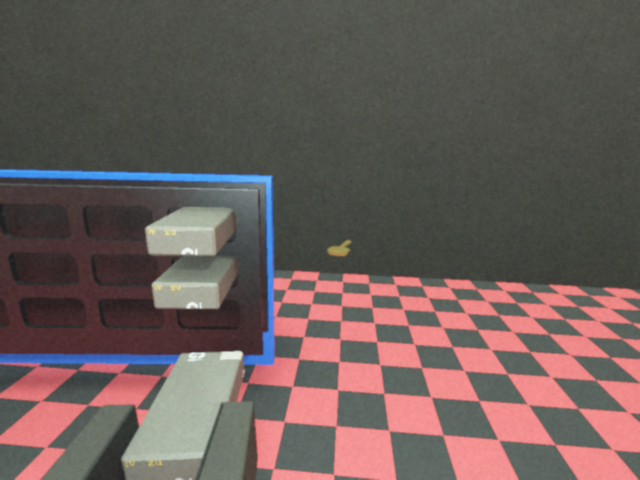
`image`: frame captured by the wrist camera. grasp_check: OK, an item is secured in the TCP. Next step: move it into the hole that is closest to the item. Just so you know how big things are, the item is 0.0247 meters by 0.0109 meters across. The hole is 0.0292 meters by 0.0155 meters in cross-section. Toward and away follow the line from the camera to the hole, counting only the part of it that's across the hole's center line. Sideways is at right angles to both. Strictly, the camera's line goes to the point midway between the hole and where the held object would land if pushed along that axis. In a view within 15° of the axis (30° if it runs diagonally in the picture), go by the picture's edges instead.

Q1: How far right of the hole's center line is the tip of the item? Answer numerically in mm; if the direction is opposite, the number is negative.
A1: +11.1

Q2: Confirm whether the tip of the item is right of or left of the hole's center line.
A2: right

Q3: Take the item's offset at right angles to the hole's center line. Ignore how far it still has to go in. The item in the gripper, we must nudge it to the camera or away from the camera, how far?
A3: To the camera, 2.9 mm.

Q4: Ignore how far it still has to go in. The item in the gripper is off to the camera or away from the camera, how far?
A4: Away from the camera, 2.9 mm.

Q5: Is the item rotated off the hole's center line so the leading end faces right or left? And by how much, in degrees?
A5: left, 1°

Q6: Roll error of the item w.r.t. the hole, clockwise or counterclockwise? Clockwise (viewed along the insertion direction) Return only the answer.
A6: counterclockwise

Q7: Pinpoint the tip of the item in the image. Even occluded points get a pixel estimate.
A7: [213, 362]

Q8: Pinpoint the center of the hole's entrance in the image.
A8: [208, 314]

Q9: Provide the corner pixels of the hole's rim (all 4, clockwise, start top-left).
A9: [175, 299], [239, 300], [240, 329], [178, 329]

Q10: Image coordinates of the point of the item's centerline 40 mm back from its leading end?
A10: [178, 447]

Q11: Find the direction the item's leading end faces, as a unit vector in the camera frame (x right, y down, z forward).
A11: [-0.04, -0.28, 0.96]

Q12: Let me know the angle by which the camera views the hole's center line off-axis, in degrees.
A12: 32°

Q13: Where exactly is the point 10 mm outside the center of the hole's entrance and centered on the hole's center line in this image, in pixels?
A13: [202, 325]

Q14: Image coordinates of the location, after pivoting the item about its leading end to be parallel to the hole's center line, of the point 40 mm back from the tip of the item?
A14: [176, 447]

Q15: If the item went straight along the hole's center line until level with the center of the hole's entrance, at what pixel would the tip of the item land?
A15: [227, 329]
